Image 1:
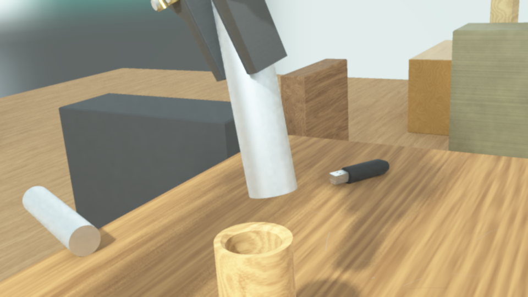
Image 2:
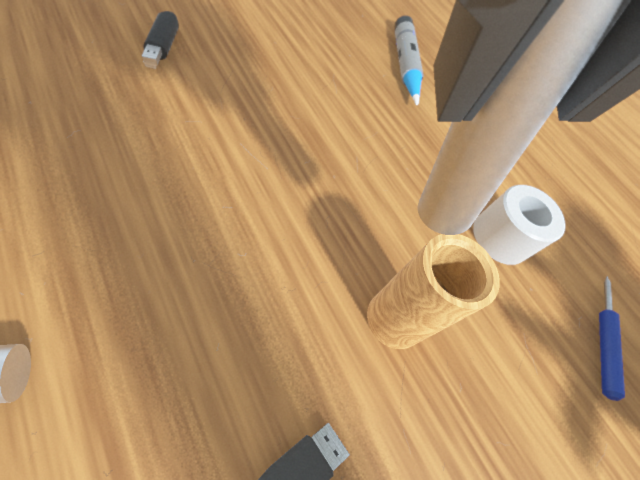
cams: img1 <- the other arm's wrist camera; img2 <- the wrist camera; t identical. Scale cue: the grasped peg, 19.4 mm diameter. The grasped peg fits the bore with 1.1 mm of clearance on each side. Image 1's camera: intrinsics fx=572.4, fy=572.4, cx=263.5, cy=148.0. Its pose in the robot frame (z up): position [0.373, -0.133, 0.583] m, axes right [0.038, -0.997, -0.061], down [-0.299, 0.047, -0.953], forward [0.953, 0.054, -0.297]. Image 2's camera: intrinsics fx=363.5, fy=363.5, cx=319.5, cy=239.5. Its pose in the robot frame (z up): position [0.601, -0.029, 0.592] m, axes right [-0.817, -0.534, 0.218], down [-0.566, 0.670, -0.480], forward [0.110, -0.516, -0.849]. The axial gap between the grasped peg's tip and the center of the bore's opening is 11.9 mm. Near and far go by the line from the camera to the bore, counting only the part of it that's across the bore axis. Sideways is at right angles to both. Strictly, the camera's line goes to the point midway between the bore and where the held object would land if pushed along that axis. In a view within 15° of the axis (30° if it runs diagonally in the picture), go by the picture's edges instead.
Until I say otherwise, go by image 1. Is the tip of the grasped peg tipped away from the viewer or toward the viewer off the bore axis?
toward

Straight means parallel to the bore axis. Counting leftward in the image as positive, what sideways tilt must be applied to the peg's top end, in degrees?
-7°

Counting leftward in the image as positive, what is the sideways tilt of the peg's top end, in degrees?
7°

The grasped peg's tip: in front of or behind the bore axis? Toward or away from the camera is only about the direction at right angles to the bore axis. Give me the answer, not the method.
behind

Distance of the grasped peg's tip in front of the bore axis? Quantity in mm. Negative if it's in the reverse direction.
-16.5

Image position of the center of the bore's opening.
(253, 238)

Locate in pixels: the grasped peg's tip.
(273, 191)

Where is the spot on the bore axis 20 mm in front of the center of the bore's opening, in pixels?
(249, 189)

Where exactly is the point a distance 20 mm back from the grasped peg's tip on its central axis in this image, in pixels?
(263, 142)

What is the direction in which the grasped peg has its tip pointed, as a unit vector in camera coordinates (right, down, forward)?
[0.18, 0.98, 0.12]

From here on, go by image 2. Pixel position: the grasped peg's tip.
(445, 210)

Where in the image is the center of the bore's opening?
(461, 269)

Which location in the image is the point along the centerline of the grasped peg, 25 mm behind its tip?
(472, 162)

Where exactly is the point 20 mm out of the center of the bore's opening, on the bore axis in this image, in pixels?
(496, 242)

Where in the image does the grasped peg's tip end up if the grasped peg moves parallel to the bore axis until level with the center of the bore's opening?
(429, 228)

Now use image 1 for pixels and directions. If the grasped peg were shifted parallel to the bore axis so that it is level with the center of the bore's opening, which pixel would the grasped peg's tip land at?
(274, 219)

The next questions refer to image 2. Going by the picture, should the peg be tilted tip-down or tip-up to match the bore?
tip-up

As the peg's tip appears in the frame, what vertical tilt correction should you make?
Tip tilted up
